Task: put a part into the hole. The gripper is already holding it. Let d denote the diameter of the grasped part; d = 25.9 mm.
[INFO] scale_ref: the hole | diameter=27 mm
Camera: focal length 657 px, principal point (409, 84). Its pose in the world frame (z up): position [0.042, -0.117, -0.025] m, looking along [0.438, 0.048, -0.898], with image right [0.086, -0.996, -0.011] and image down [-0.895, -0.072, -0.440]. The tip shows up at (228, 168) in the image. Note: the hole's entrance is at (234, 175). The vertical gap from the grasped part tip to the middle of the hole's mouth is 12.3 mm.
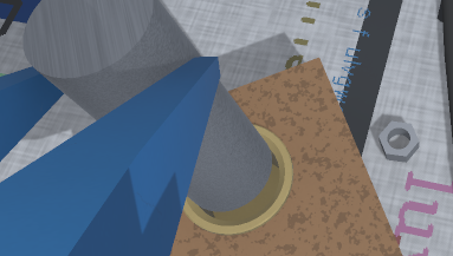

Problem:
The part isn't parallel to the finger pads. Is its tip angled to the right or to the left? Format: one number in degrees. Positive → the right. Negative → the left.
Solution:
7
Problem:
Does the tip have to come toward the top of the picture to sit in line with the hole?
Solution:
Yes
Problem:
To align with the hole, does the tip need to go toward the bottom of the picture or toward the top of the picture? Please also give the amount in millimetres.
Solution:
Up, 1.9 mm
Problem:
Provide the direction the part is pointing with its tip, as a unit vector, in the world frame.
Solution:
[-0.06, -0.13, -0.99]
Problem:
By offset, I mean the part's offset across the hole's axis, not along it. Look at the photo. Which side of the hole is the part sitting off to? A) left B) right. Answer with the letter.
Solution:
B
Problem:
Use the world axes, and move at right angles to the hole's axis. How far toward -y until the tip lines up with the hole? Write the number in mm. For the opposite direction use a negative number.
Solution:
-1.8
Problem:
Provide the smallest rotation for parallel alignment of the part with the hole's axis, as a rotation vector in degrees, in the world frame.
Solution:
[7, -3, 0]
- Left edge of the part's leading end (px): (185, 171)
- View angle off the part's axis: 32°
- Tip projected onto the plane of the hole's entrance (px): (238, 181)
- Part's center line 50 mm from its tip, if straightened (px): (169, 94)
